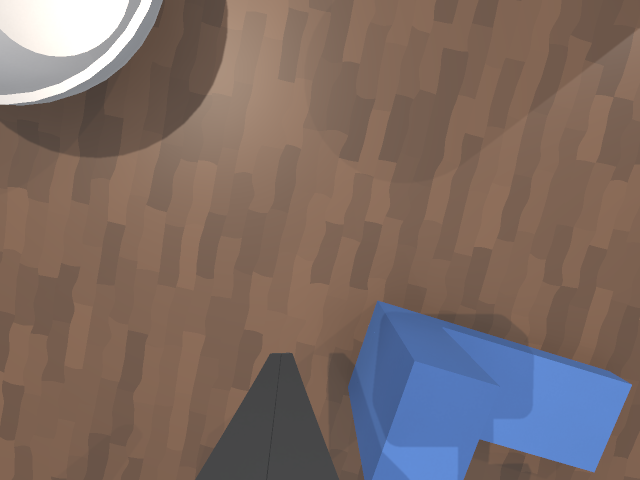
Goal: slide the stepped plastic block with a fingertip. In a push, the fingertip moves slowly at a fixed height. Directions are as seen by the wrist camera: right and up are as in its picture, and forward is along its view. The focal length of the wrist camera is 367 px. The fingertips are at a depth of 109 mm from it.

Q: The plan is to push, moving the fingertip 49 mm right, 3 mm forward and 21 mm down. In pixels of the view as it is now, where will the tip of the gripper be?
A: (442, 427)

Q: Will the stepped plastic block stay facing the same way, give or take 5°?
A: Yes.

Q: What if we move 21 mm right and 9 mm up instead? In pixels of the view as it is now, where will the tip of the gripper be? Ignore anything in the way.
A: (352, 332)

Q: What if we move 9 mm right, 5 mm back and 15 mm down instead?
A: (312, 418)

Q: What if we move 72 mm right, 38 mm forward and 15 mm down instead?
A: (470, 367)

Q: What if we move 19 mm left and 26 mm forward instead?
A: (237, 338)

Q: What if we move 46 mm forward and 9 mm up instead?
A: (293, 304)

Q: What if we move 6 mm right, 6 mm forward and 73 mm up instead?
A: (302, 123)
